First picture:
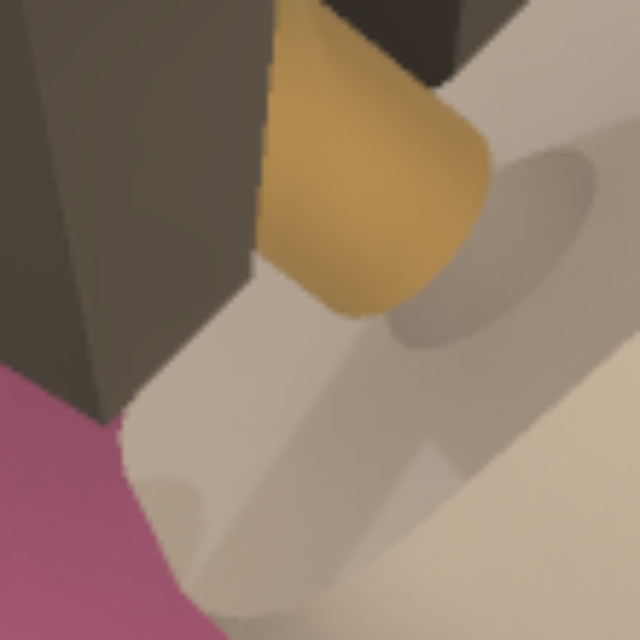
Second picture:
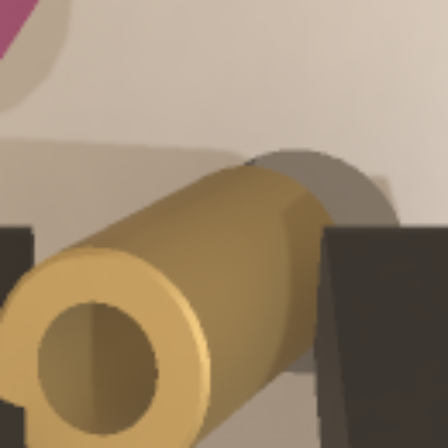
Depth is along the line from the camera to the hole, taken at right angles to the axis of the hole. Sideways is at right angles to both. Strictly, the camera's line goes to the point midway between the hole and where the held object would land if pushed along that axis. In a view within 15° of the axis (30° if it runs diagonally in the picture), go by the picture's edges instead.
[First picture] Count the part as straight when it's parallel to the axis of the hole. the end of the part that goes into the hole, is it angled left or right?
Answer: right

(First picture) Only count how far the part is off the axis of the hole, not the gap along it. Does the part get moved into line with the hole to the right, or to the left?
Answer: right

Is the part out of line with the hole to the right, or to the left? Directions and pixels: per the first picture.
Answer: left

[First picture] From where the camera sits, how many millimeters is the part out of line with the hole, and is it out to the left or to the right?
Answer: 1.4 mm, to the left

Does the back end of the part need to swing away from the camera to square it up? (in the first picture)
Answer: Yes

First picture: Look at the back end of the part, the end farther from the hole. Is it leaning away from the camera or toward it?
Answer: Toward it
